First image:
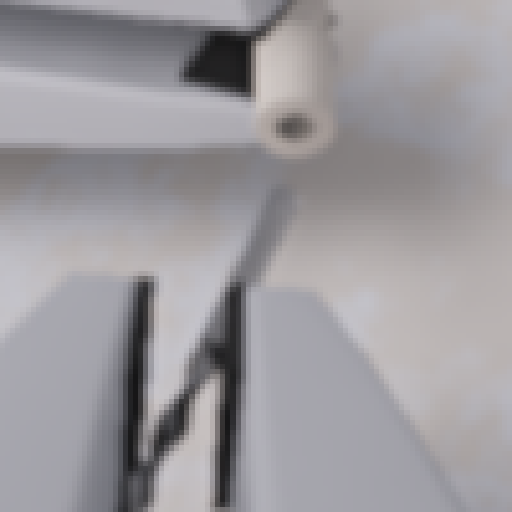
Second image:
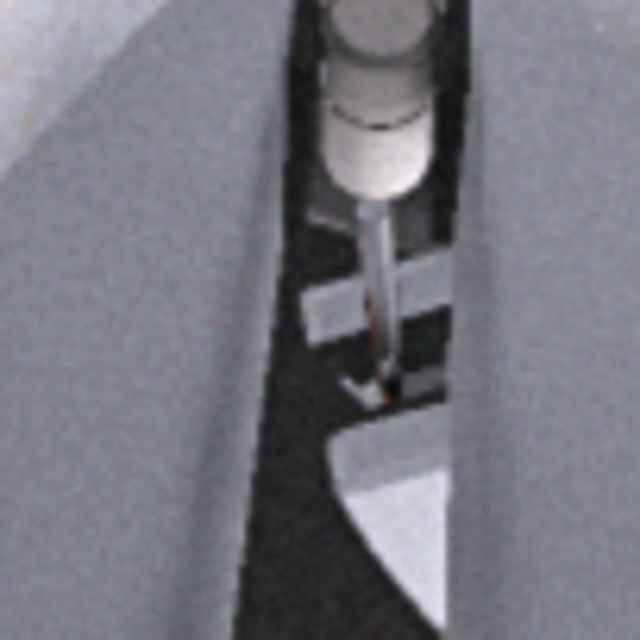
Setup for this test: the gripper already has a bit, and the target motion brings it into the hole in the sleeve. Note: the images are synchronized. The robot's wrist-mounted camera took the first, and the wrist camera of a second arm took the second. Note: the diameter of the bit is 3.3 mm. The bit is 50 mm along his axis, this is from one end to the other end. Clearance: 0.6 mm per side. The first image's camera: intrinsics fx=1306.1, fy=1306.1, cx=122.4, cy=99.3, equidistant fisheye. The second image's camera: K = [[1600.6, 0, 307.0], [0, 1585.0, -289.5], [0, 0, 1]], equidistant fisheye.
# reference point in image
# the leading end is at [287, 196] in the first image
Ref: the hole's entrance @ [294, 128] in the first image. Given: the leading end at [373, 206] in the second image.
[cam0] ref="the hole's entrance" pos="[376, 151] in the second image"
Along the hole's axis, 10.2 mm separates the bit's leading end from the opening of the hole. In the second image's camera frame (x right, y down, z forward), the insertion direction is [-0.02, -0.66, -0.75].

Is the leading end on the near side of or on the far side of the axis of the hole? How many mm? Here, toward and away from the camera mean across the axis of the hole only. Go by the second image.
1 mm to the near side
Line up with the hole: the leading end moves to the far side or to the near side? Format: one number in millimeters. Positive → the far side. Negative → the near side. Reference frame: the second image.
1
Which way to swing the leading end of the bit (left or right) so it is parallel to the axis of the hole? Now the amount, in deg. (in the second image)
5° right
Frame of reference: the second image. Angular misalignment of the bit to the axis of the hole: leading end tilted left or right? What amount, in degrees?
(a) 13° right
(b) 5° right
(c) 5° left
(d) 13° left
c
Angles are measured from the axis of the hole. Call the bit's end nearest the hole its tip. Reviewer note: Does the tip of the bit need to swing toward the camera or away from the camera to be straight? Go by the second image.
The tip needs to swing 18° toward the camera.
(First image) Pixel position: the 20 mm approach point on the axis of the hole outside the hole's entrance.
[295, 266]
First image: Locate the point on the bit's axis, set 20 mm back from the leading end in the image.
[219, 334]
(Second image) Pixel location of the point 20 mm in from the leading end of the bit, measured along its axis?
[384, 335]
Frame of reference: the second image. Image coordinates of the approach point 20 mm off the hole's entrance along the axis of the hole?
[372, 237]
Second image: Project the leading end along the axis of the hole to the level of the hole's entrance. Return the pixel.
[375, 159]
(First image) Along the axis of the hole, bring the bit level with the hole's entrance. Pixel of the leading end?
[287, 129]
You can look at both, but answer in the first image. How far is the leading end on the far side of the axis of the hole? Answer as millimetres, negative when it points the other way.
0
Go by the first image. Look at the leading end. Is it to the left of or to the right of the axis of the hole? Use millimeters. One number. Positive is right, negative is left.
-1
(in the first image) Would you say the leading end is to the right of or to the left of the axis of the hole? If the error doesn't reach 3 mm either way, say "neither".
neither
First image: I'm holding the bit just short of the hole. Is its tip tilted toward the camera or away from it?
Away from the camera.
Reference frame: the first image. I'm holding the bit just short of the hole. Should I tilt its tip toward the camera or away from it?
Toward the camera.
